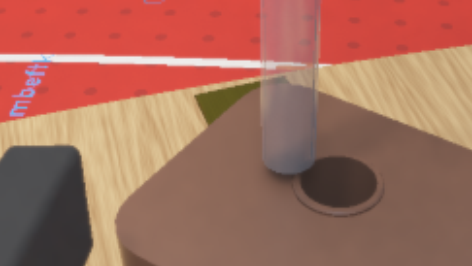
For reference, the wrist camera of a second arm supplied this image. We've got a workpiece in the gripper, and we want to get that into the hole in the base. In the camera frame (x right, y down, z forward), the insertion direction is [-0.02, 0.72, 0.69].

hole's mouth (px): (338, 181)
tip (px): (288, 156)
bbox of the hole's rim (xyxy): [300, 156, 377, 207]
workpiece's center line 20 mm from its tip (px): (289, 76)
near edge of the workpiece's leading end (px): (287, 174)
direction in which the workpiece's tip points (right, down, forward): [-0.03, 0.72, 0.69]
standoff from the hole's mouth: 0.0022 m
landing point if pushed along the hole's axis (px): (288, 164)
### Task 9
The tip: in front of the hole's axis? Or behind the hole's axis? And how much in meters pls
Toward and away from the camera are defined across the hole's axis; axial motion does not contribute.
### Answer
0.0047 m behind
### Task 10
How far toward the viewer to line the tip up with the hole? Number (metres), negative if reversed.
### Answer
0.0047
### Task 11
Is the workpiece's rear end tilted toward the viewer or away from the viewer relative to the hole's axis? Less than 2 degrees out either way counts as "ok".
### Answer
ok
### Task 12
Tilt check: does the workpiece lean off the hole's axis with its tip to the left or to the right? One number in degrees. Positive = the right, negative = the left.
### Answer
0
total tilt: 0 degrees
